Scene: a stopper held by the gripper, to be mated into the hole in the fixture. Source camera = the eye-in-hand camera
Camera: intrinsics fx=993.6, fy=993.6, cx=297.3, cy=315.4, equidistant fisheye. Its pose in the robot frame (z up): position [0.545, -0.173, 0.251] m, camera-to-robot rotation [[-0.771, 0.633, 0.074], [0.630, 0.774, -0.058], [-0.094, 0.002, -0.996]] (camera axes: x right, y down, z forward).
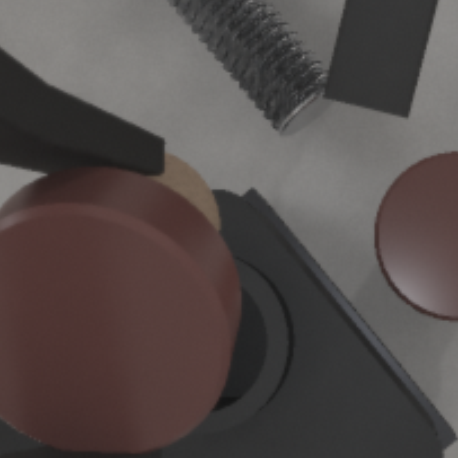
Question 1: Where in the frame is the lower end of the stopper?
(142, 220)
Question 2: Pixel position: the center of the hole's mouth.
(196, 341)
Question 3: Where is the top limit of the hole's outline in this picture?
(196, 269)
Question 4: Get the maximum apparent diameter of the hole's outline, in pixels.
144 px
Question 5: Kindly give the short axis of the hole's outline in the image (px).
140 px
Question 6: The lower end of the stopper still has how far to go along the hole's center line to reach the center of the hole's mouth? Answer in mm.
Can't tell exactly from nearly end-on: probably 27 to 47 mm. A look from the side would settle it.
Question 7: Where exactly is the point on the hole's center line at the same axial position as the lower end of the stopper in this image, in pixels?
(157, 347)
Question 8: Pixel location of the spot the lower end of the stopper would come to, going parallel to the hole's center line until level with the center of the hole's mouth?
(182, 235)
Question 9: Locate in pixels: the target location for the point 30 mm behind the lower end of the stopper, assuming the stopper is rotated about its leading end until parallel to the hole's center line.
(84, 198)
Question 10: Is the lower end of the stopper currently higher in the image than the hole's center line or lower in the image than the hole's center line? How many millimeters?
higher, 19.8 mm
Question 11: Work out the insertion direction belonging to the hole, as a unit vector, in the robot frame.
[0.00, 0.00, -1.00]
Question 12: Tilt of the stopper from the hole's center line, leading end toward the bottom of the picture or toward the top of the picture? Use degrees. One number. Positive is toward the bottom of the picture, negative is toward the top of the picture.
-29
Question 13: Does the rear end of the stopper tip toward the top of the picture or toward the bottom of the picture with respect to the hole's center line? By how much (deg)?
down, 29°
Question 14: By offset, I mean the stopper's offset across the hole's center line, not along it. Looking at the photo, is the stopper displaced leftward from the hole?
Yes
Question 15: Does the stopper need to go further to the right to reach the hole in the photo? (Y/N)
Y
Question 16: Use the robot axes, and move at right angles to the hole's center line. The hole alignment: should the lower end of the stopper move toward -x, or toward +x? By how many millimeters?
+x, 10.5 mm
